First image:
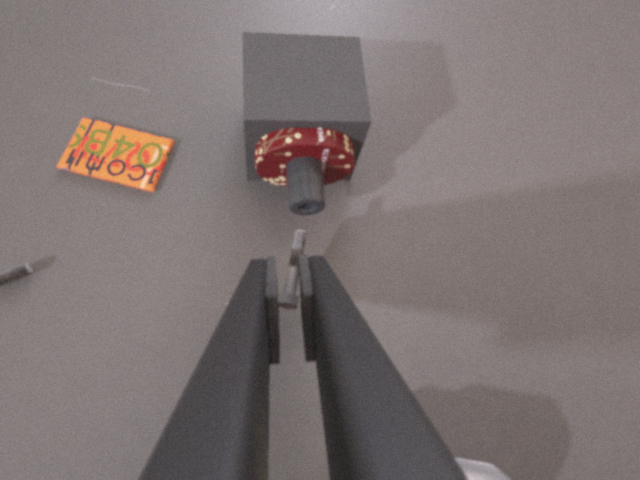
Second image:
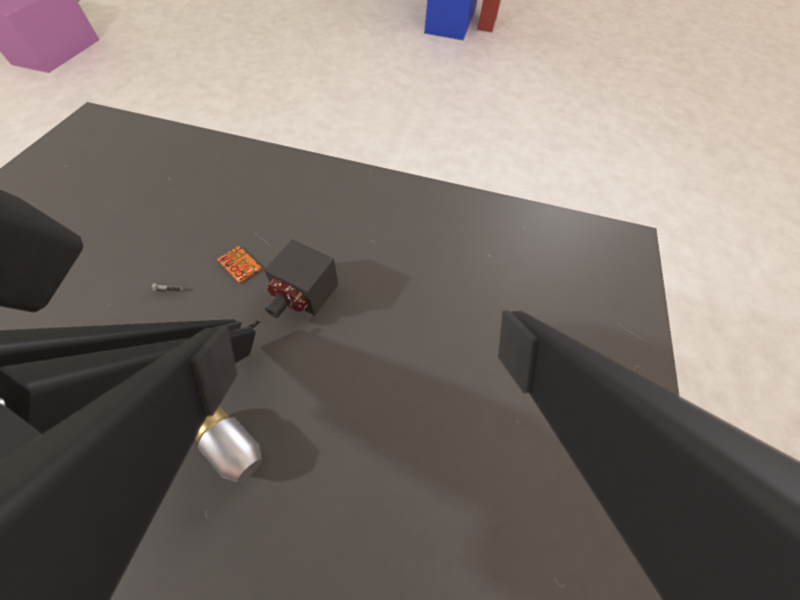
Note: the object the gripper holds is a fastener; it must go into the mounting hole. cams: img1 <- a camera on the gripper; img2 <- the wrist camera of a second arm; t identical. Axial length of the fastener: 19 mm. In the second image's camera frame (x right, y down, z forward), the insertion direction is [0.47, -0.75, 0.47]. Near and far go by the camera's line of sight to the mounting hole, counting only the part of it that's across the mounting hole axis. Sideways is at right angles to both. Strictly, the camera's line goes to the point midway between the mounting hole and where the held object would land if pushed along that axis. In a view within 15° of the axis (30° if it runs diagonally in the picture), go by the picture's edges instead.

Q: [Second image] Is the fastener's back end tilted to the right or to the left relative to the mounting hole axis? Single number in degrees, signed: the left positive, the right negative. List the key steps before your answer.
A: Tip at [259, 320]
10 mm back along its center line: [245, 331]
If it were straight, that would be at [248, 333]
The difference has a component of 3.6 px to the left
At about 1.81 px/mm, that's 3.6 / 1.81 = 2.0 mm
Its back end leans asin(2.0 / 10) = 12° that way, so its tip points to the right
=> 12
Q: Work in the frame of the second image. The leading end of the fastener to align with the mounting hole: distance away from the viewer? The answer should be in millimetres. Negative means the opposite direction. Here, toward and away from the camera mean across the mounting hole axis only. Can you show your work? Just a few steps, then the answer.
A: The second image: tip at [259, 320], mounting hole at [271, 313]
The first image: tip at [301, 232], mounting hole at [307, 208]
Let g be the gap along the axis, d the offset away from the second image's camera, and s the offset to the right in the second image
s ≈ -2.7 mm
In the second image it looks 7.0 mm out along the axis: 0.96 g + 0.28 d = 7.0
In the first image it looks -1.8 mm across the axis (right is positive): -0.61 d + 0.8 s = -1.8
Solving: g = 7.5 mm, d = -0.6 mm
=> 0.6
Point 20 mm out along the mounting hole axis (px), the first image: [312, 283]
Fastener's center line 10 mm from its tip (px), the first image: [293, 270]
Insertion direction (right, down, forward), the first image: [-0.07, -0.92, 0.38]
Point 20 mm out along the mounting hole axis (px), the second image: [249, 340]
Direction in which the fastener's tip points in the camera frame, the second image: [0.66, -0.64, 0.39]
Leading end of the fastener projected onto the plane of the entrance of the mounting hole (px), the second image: [267, 310]
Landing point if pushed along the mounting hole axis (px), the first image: [299, 204]
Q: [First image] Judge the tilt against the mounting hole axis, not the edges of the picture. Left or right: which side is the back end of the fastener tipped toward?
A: Left
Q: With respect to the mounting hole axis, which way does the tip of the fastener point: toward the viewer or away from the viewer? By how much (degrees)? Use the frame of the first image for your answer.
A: 1° away
